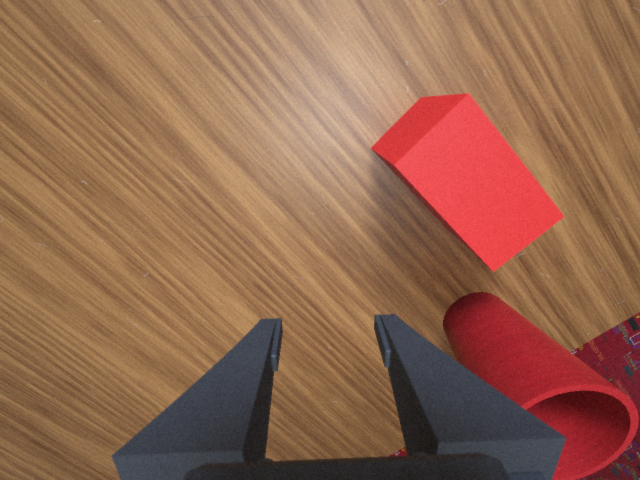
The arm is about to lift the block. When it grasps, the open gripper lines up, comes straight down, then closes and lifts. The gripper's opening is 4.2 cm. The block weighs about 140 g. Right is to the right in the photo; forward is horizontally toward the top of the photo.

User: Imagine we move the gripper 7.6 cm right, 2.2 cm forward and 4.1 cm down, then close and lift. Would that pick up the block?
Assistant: No.

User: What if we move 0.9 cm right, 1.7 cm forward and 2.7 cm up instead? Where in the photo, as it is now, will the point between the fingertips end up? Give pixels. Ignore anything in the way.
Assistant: (358, 330)

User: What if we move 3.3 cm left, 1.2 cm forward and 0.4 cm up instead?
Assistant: (251, 305)
